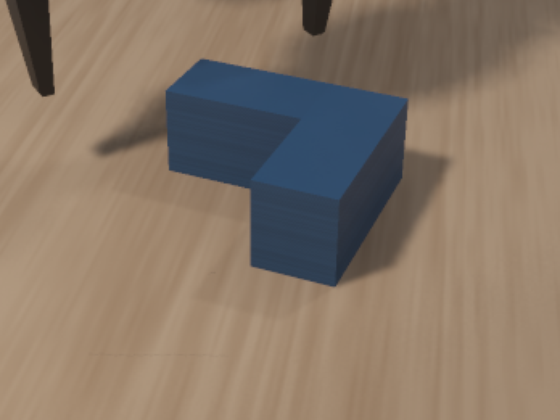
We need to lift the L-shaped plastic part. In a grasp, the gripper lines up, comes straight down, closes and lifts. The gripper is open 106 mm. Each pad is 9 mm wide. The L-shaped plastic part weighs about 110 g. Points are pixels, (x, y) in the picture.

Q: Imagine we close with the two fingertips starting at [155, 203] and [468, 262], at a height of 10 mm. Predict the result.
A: It's held firmly, and lifts cleanly.
